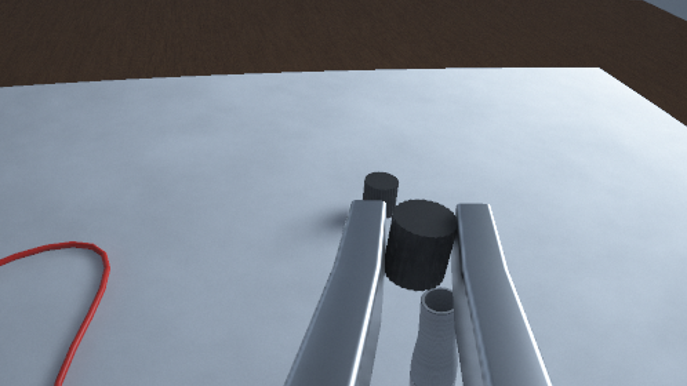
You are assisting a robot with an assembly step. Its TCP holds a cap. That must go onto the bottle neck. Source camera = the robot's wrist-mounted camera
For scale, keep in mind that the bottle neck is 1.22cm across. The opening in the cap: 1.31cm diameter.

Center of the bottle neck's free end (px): (440, 300)
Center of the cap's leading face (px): (413, 270)
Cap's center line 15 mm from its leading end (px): (423, 229)
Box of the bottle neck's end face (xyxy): [420, 286, 461, 314]
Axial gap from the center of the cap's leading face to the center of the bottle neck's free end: 0.0114 m
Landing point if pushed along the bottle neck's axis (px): (412, 298)
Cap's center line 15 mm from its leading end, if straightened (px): (415, 229)
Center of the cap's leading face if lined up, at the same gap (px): (443, 272)
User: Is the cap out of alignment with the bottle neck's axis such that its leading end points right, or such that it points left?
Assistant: Left
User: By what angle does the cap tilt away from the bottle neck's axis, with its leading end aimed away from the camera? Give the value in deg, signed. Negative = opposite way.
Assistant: -3
